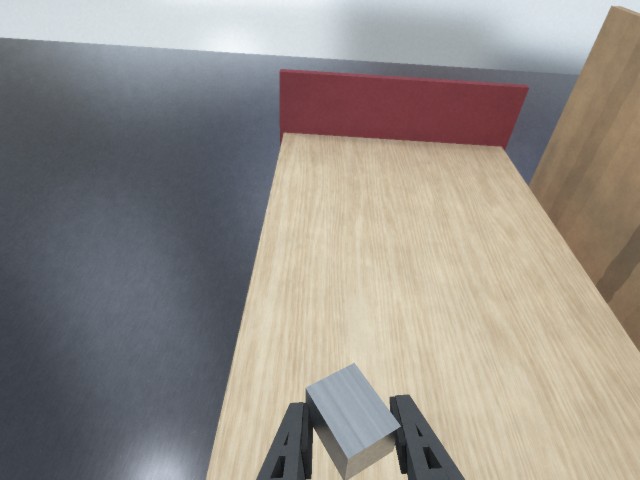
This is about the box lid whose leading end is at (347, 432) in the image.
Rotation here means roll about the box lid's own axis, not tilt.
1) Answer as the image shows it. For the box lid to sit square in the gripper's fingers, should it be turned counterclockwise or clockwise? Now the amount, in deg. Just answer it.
Clockwise, 29 degrees

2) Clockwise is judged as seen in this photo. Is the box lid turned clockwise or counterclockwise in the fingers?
Counterclockwise

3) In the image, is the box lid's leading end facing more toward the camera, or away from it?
Away
